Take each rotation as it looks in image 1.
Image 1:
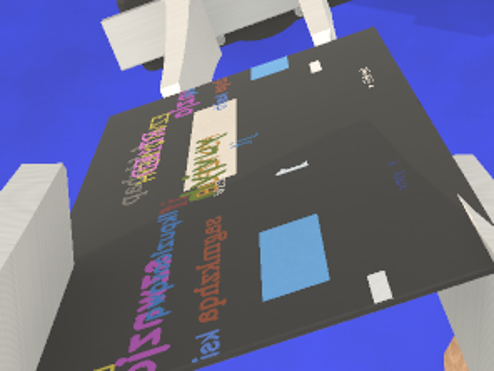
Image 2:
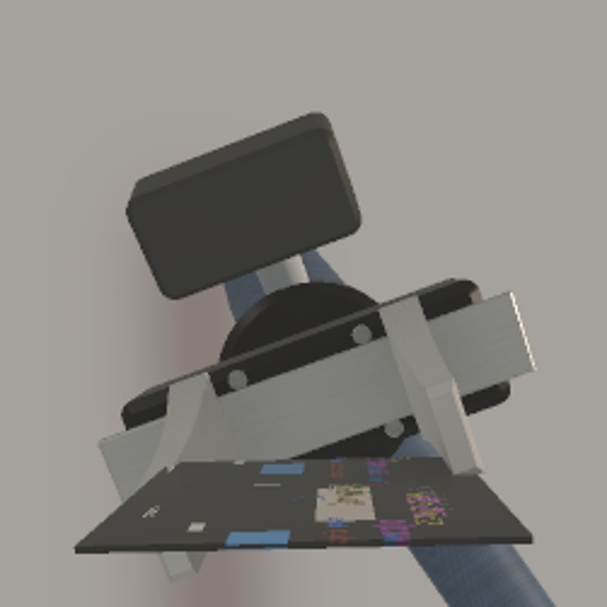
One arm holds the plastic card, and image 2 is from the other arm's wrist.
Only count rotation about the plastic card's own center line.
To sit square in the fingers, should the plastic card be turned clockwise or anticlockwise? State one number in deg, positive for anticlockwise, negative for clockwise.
-19
